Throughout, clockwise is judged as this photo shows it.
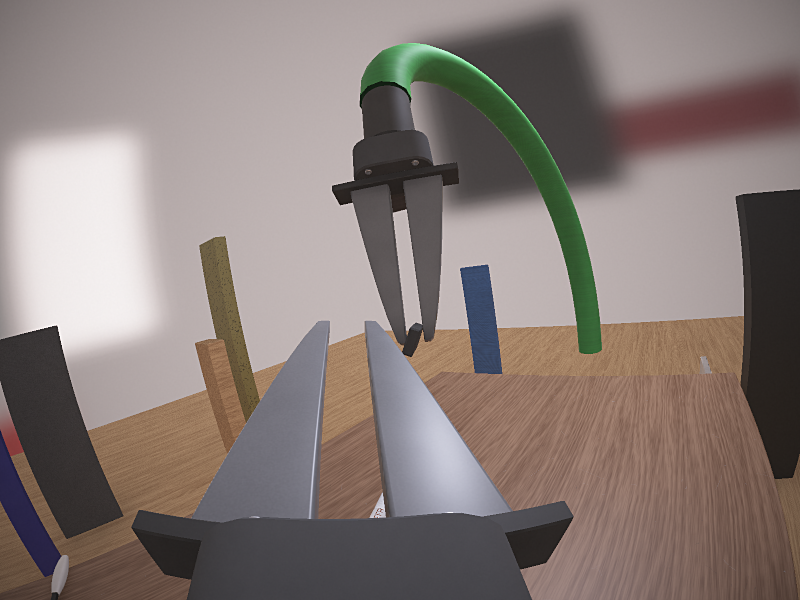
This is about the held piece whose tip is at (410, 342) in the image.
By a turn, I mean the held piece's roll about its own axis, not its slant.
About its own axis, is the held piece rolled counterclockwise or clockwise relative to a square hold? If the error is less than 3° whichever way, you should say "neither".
Clockwise

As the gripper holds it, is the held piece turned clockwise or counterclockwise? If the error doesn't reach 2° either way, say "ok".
Clockwise
